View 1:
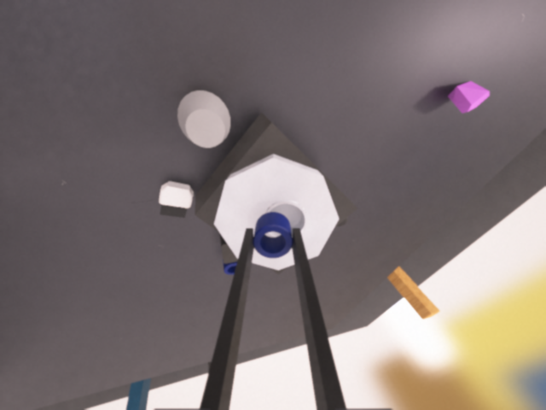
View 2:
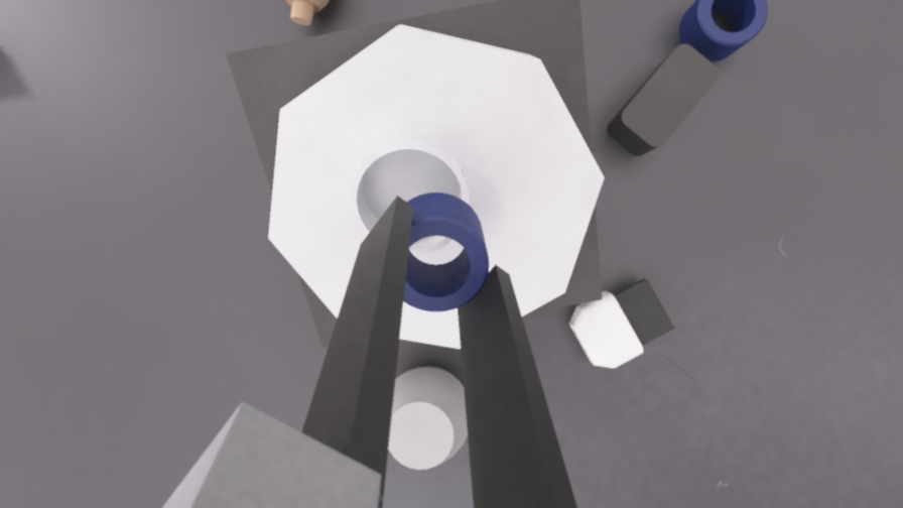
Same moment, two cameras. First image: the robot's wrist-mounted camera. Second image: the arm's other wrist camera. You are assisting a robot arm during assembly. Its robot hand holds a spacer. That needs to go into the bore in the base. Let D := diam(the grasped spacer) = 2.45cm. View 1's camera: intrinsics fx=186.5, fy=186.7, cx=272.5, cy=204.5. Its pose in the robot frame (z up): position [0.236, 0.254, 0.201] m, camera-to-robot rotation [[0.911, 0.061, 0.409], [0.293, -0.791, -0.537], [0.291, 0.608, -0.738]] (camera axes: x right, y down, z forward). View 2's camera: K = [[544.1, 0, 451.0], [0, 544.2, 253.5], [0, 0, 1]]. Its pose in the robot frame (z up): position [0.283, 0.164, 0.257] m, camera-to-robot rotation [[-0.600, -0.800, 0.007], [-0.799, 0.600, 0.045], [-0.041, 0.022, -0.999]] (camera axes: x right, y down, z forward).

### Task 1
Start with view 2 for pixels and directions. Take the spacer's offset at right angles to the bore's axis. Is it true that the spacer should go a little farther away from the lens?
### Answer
No
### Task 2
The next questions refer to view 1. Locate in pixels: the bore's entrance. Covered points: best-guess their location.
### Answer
(285, 221)
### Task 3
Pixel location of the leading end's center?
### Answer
(272, 227)
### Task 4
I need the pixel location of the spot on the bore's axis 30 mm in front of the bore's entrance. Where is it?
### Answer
(288, 245)
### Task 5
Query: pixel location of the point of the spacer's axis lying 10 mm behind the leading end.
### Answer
(272, 235)
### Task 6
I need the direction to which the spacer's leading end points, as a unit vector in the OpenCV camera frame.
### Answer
[0.00, -0.40, 0.92]
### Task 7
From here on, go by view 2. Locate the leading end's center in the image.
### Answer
(436, 237)
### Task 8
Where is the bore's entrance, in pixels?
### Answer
(409, 201)
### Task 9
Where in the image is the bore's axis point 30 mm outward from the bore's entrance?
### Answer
(404, 244)
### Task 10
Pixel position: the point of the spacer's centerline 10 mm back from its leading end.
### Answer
(436, 252)
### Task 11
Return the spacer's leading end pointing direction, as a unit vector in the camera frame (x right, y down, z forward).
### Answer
[-0.03, -0.41, 0.91]
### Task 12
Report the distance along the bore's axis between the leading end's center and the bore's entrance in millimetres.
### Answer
10 mm
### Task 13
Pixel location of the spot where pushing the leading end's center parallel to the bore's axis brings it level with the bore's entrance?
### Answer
(435, 223)
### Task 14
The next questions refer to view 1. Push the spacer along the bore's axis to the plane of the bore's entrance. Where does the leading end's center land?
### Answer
(272, 220)
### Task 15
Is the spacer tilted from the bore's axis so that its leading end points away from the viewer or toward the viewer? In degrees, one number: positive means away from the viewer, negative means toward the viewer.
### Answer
0.0
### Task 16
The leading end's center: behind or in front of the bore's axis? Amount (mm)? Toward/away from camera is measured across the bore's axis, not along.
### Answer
In front, 1 mm
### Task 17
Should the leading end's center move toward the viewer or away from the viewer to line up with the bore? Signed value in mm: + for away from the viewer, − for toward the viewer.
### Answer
1
